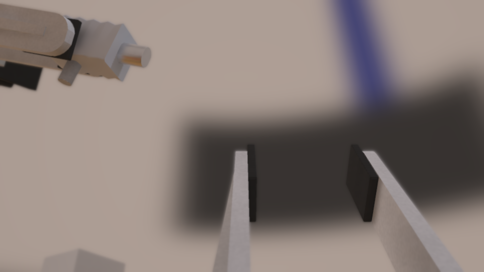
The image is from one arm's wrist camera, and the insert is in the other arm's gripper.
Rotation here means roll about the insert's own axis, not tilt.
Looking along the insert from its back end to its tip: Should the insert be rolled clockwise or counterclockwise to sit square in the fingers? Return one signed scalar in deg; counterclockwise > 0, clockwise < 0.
-16
